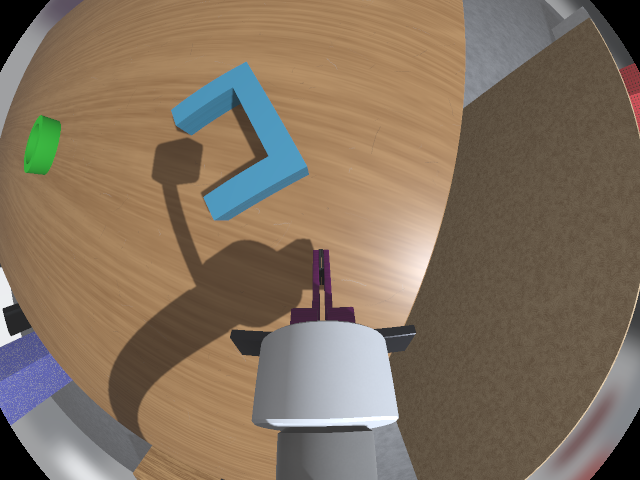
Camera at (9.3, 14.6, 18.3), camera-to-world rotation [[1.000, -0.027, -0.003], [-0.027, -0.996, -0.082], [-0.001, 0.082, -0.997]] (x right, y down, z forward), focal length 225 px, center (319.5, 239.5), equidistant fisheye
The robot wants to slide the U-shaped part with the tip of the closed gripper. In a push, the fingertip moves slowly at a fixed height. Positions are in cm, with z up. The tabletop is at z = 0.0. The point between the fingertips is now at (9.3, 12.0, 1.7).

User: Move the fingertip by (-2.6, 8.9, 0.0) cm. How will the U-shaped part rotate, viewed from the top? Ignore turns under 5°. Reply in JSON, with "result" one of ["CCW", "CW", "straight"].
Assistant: {"result": "CCW"}
